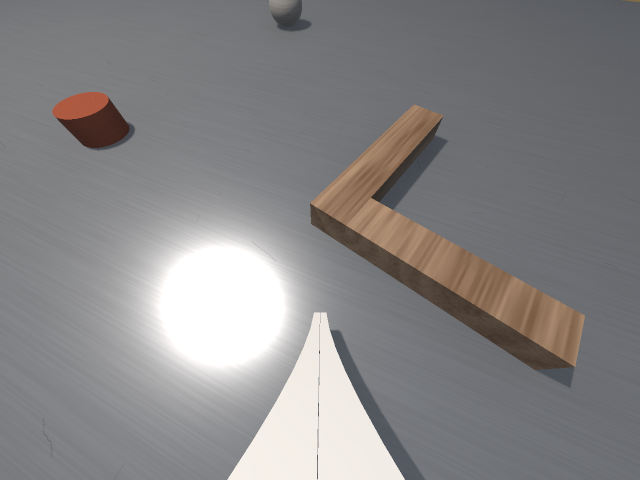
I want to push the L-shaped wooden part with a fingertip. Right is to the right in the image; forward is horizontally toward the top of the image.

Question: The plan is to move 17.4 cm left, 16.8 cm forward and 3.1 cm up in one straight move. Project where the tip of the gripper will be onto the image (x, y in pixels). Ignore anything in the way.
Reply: (78, 70)

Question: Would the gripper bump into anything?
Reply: No
